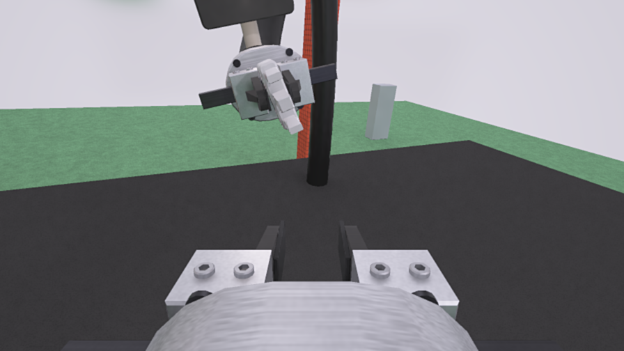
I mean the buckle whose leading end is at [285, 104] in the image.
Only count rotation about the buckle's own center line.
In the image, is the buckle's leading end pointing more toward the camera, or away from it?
Toward

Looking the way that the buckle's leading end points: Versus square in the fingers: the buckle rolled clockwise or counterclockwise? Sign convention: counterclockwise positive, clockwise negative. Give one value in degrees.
-10.1
